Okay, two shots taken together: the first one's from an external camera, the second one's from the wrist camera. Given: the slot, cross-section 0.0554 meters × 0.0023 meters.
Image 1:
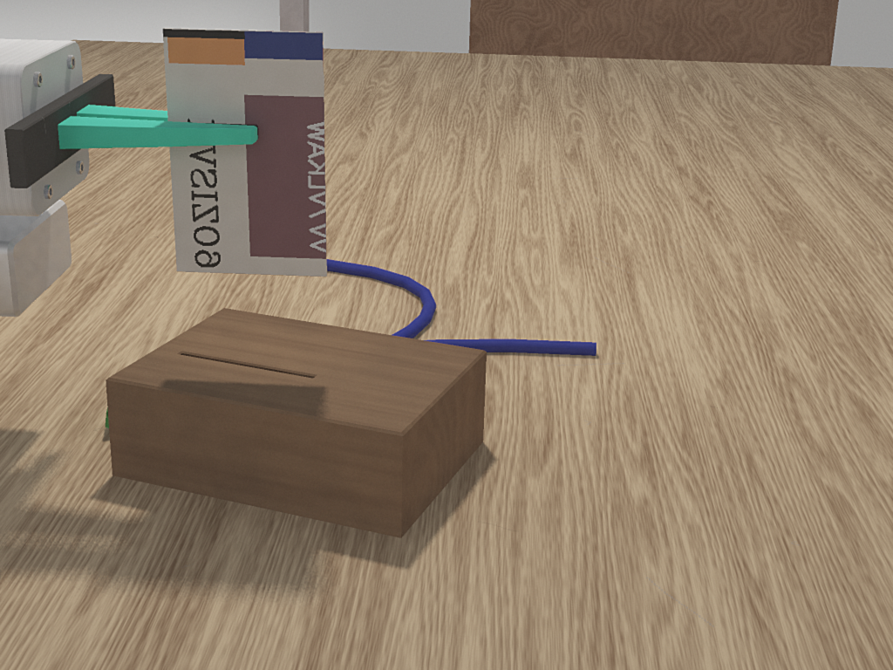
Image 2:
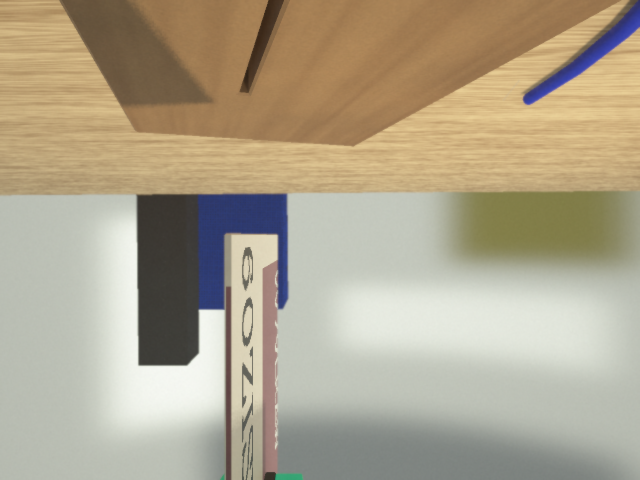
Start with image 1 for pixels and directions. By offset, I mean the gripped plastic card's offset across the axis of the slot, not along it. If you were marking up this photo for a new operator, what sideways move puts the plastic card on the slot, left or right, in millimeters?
Left, 3.0 mm
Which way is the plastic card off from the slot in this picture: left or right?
right
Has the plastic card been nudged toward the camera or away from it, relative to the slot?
Toward it
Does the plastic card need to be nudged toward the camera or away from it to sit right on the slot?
Away from it
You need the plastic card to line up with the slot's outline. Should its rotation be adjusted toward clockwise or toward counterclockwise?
It should be adjusted toward clockwise.
